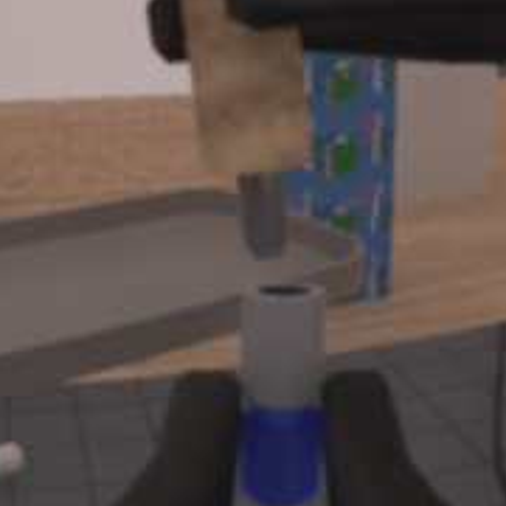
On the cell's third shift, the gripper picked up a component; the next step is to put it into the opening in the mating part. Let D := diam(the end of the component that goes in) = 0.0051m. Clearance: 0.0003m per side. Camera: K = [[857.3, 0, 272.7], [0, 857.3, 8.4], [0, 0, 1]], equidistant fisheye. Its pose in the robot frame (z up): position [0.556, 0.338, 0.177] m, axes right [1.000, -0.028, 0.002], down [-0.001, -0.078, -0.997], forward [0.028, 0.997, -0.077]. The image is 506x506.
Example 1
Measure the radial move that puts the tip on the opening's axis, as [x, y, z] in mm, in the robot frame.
[1.5, -7.3, 1.4]

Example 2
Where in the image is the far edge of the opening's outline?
(283, 284)

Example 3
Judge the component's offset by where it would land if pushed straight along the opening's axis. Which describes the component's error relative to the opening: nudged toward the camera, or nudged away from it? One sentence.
It's nudged away from the camera.

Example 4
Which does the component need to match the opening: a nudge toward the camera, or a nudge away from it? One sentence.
It needs a nudge toward the camera.

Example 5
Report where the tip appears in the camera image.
(268, 255)

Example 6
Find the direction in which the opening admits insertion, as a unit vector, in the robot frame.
[-0.02, -0.19, -0.98]

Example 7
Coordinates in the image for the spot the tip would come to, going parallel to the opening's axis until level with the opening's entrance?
(267, 276)

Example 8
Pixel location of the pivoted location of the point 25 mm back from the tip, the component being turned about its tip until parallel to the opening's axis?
(271, 32)

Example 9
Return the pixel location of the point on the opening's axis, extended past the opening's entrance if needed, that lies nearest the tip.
(284, 268)

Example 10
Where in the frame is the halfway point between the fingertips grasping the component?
(193, 6)

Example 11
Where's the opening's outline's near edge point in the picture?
(283, 296)

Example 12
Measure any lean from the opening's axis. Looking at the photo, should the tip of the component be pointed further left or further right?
It should be pointed further left.

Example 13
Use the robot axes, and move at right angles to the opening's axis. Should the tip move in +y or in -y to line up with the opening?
-y

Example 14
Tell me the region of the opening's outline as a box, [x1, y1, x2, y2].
[256, 284, 311, 296]

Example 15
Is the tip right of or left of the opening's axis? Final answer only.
Left

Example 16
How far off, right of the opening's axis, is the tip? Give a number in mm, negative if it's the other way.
-1.7

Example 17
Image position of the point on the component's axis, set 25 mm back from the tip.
(242, 33)

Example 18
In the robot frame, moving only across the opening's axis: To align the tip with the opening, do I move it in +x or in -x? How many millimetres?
+x, 1.5 mm

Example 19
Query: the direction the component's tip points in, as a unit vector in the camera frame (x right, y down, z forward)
[0.11, 0.99, -0.01]

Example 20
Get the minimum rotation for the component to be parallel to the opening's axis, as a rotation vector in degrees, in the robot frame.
[-5, 7, -1]

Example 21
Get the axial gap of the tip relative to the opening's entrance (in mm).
2.3 mm

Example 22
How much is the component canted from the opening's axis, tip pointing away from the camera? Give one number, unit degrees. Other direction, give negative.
+6

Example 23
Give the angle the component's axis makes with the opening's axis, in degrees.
9°
